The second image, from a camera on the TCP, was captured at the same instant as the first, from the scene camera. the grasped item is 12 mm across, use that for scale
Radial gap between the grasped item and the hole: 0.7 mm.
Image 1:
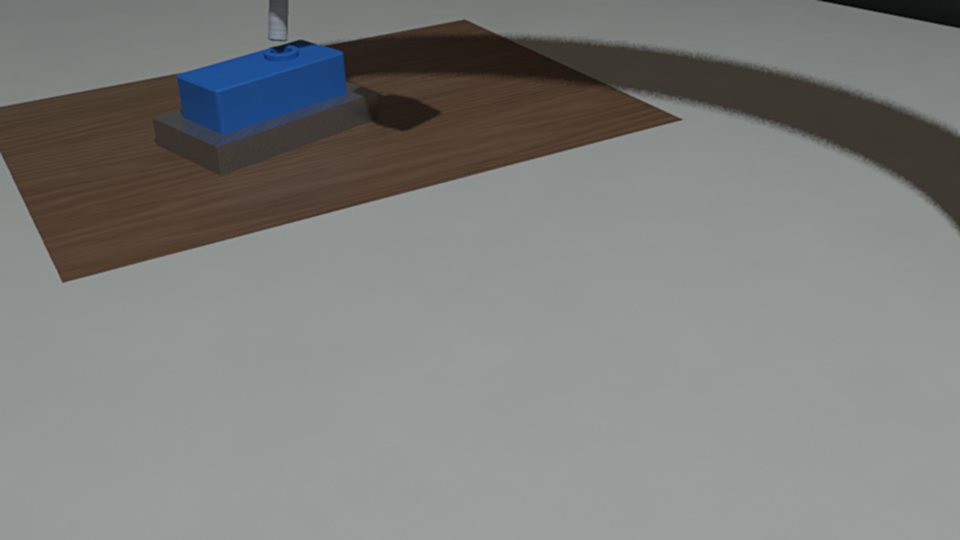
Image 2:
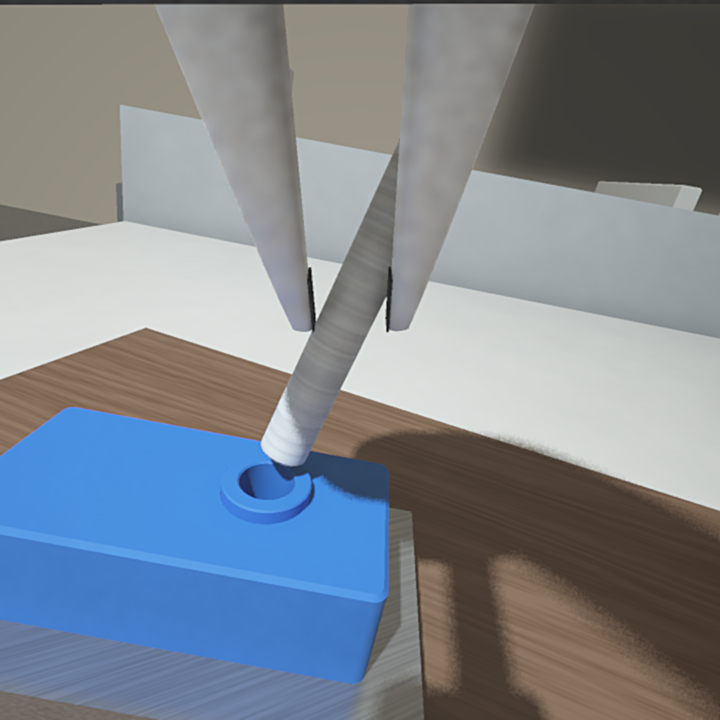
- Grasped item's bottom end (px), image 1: (277, 40)
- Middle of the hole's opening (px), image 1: (281, 50)
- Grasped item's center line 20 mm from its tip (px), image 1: (278, 8)
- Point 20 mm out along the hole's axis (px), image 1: (277, 18)
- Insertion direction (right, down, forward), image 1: [0.03, 0.87, 0.49]
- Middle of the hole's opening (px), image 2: (267, 479)
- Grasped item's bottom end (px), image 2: (282, 453)
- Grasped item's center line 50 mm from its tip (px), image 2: (369, 270)
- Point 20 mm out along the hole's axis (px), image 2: (275, 408)
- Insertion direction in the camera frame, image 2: [-0.17, 0.90, 0.39]
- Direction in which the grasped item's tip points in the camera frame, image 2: [-0.43, 0.87, 0.26]
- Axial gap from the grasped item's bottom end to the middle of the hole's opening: 4 mm
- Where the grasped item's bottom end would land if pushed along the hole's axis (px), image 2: (280, 468)
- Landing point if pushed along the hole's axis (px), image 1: (278, 47)
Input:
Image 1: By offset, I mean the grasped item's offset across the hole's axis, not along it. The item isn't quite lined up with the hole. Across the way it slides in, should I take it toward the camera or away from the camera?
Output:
toward
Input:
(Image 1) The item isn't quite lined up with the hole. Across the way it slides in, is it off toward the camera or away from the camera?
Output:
away
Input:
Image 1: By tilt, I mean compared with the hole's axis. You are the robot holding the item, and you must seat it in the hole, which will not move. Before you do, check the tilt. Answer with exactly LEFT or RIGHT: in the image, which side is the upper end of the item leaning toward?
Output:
RIGHT
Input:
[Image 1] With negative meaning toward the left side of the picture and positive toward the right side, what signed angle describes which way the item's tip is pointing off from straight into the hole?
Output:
-8°
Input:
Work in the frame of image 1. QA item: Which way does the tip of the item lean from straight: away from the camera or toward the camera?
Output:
The tip leans 15° toward the camera.
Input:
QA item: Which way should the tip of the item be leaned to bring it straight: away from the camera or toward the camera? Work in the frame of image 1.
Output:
The tip should be leaned 15° away from the camera.
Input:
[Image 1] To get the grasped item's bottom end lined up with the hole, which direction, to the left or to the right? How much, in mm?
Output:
Right, 1 mm
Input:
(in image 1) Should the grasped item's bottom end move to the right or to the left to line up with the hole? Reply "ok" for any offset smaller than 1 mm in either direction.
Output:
Right
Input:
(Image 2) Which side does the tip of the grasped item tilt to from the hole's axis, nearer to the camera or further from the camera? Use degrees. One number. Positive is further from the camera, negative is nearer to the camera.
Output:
-5
